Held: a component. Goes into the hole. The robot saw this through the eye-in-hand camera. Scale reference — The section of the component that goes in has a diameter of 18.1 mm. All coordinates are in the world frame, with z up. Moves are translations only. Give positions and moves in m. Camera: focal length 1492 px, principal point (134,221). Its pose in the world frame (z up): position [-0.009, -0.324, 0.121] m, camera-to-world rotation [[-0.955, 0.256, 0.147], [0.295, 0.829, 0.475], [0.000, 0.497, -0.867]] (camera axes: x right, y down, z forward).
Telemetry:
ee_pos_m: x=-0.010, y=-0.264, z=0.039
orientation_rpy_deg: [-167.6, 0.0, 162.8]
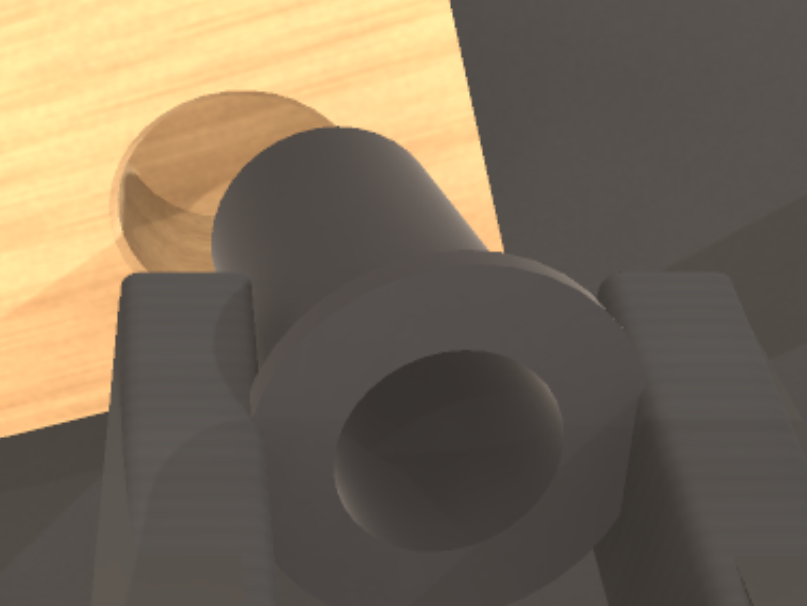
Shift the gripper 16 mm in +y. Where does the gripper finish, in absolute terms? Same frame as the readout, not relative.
x=-0.010, y=-0.248, z=0.039
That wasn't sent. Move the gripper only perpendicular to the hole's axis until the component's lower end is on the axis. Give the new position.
x=-0.004, y=-0.268, z=0.039
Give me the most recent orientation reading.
[-167.6, 0.0, 162.8]
